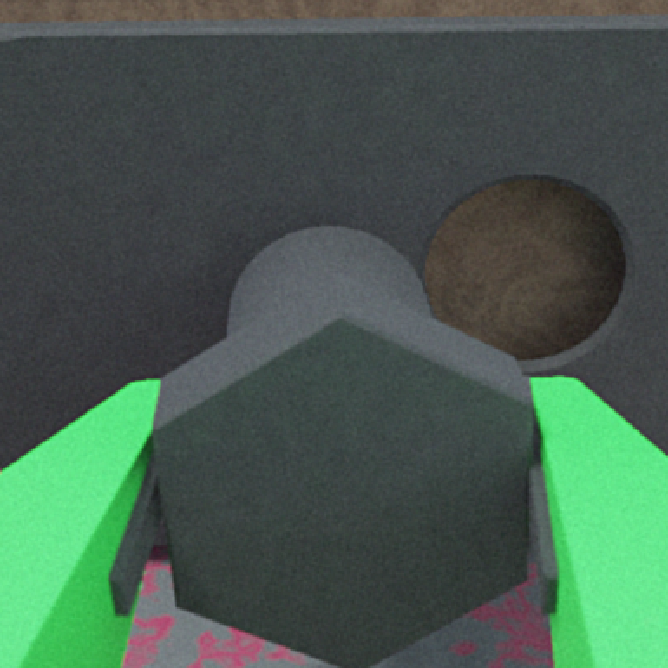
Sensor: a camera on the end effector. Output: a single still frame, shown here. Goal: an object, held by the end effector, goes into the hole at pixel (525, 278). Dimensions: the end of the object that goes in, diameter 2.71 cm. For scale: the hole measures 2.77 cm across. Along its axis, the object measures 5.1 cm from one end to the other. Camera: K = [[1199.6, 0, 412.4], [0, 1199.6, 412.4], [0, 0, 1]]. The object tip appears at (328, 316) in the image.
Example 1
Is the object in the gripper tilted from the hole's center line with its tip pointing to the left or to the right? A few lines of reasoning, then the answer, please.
Tip at (328, 316)
50 mm back along its center line: (349, 505)
If it were straight, that would be at (294, 542)
The difference has a component of 56.1 px to the right
At about 9.86 px/mm, that's 56.1 / 9.86 = 5.7 mm
Its tail end leans asin(5.7 / 50) = 7° that way, so its tip points to the left
Answer: Left
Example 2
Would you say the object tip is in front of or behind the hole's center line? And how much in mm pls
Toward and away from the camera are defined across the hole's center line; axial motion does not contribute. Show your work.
Tip at (328, 316), hole at (525, 278)
Gap along the axis ≈ 2.8 mm
Pushed straight in, it lands at (330, 307)
Its miss has a component of 29.2 px away from the viewer
Scale that way ≈ 6.52 px/mm
Offset = 29.2 / 6.52 = 4.5 mm
Answer: 4.5 mm behind
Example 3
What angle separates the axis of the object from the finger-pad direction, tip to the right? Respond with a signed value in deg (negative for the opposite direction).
-7
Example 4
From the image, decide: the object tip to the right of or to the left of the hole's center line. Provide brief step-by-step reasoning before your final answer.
Tip at (328, 316), hole at (525, 278)
Gap along the axis ≈ 2.8 mm
Pushed straight in, it lands at (330, 307)
Its miss has a component of 195.4 px to the left
Scale that way ≈ 7.23 px/mm
Offset = 195.4 / 7.23 = 27.0 mm
Answer: Left
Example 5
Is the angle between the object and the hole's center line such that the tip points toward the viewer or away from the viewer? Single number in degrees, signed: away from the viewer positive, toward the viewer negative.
5
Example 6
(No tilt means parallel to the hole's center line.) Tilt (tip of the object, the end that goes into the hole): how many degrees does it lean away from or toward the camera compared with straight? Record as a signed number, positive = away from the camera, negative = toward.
5°
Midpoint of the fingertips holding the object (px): (354, 394)
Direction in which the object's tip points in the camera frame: [-0.10, -0.45, 0.89]
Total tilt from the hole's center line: 8 deg
